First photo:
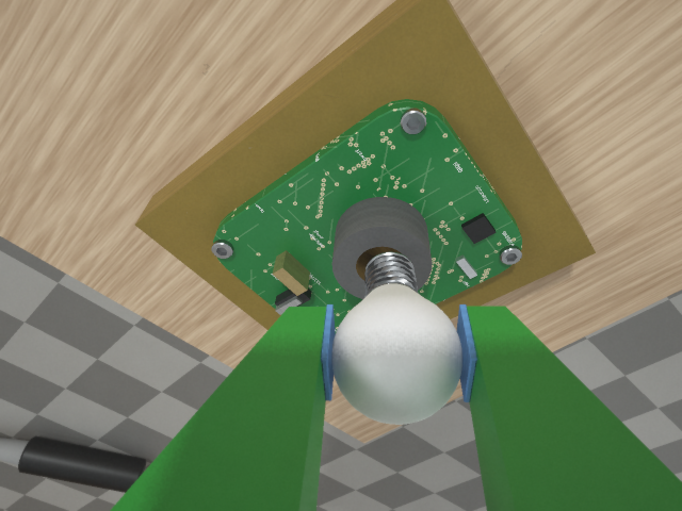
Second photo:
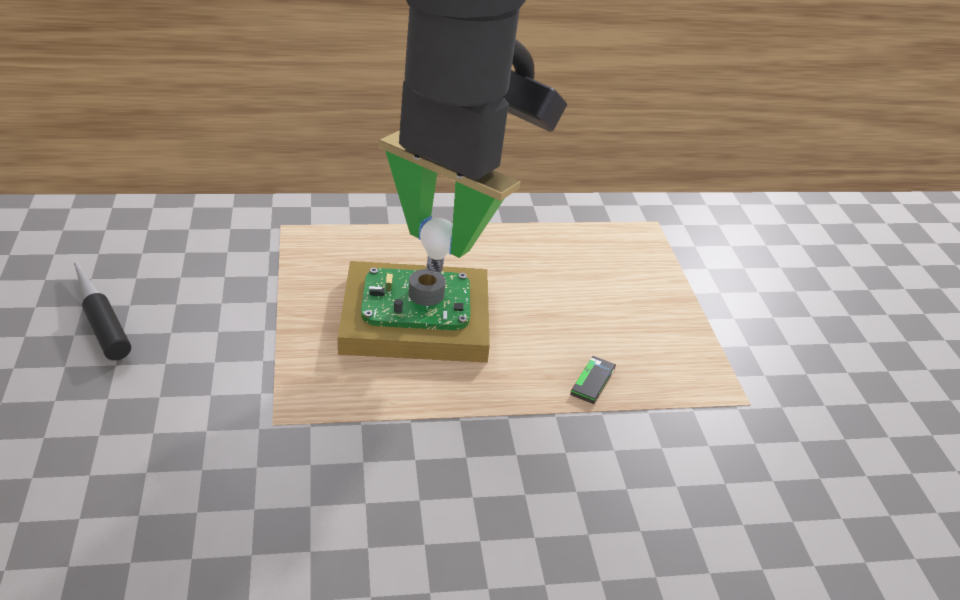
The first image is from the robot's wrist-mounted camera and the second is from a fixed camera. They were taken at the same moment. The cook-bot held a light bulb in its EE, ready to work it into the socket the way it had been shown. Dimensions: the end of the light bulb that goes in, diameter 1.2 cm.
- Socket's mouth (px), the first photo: (381, 266)
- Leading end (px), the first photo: (389, 270)
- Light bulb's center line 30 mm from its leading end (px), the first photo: (397, 369)
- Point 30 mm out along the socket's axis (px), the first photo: (382, 360)
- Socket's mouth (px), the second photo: (427, 279)
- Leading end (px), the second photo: (434, 268)
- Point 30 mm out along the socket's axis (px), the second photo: (429, 244)
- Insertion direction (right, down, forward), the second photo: [-0.08, 0.78, 0.62]
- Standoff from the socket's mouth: 7.5 mm
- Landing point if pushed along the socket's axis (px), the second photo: (433, 277)
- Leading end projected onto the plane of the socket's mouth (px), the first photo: (388, 250)
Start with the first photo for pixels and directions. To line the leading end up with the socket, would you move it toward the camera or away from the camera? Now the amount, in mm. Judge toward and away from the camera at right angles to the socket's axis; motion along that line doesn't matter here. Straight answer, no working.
Away, 5.2 mm
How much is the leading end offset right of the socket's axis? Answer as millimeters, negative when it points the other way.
1.9
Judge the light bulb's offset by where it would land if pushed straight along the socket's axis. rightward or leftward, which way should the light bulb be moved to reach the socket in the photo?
leftward
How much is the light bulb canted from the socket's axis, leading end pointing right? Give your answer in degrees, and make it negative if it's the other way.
-2
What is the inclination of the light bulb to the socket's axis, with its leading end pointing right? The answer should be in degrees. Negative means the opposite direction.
-2
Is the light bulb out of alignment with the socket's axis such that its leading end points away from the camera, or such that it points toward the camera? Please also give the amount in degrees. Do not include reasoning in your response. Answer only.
Away, 3 degrees
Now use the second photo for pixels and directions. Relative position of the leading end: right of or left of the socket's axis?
Right
